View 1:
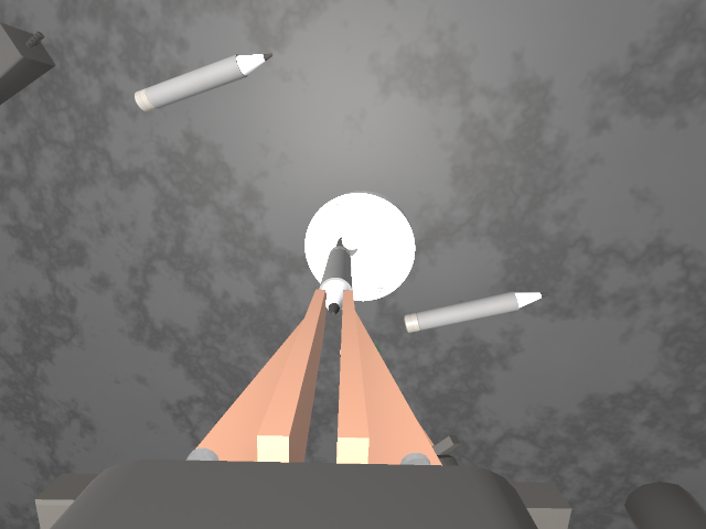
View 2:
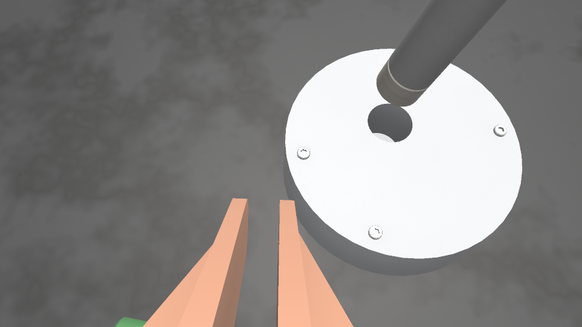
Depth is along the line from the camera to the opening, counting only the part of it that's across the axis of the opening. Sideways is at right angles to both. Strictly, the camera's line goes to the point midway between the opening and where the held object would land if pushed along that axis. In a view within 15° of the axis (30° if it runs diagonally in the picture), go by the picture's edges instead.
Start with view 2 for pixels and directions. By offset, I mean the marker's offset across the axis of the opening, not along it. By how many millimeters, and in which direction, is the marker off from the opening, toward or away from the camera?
1.5 mm toward the camera
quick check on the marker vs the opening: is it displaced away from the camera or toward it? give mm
toward the camera, 1.5 mm
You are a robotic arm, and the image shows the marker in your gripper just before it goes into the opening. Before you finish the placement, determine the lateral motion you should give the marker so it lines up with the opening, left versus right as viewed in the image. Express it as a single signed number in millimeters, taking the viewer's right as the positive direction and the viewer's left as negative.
+3.0 mm
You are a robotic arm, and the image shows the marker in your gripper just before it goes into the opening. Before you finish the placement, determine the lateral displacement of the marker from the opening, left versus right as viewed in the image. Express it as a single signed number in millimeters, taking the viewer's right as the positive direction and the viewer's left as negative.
-3.0 mm
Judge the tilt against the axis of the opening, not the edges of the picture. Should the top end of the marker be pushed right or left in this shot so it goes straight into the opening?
Left.
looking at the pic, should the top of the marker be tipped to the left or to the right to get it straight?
left
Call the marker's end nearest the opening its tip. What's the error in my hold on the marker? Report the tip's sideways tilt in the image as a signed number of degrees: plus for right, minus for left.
-10°
